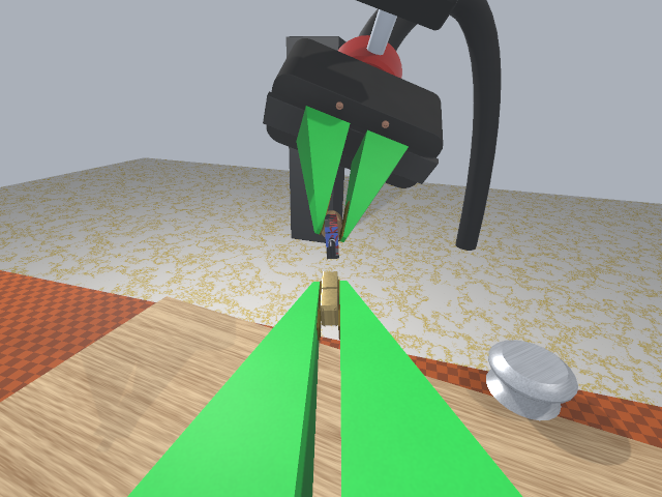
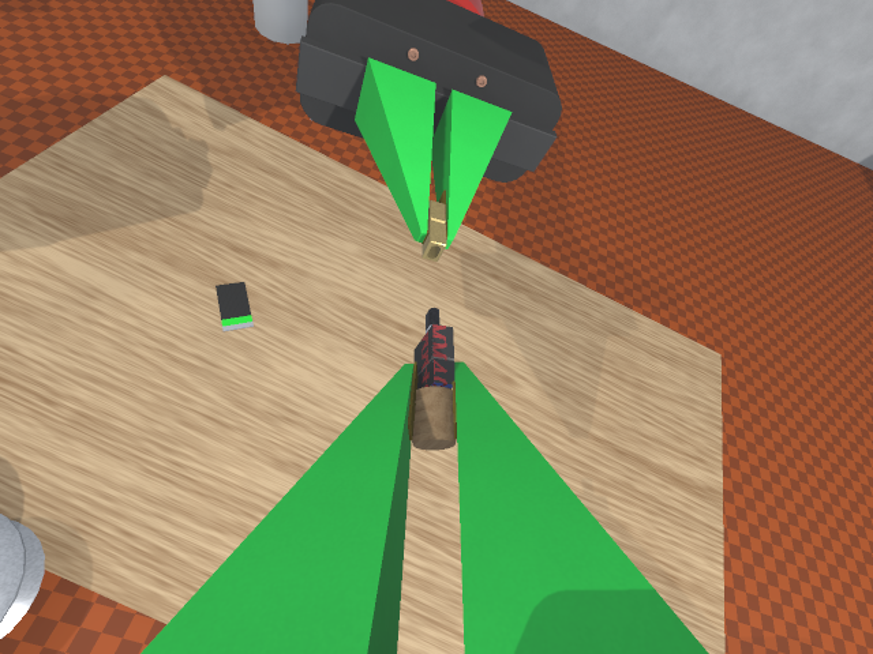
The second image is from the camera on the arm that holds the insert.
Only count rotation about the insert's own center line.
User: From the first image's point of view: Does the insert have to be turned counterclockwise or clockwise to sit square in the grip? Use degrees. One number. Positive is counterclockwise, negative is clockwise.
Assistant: -23
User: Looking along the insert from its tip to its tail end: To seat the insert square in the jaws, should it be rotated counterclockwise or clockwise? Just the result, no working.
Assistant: Clockwise
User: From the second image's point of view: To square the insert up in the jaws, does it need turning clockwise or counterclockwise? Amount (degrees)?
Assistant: Counterclockwise, 23 degrees
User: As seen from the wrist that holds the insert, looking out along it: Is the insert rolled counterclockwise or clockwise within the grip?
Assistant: Clockwise
